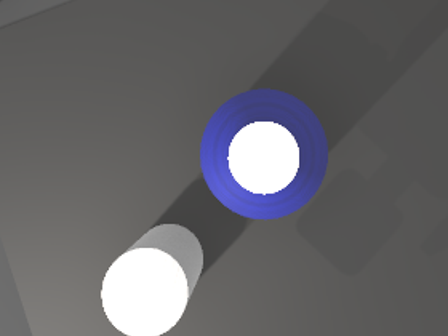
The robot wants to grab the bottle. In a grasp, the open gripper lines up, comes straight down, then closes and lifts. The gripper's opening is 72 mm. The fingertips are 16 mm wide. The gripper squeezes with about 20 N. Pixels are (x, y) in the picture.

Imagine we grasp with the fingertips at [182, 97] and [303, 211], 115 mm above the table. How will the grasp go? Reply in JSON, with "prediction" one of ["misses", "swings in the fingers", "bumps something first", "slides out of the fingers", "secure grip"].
{"prediction": "secure grip"}
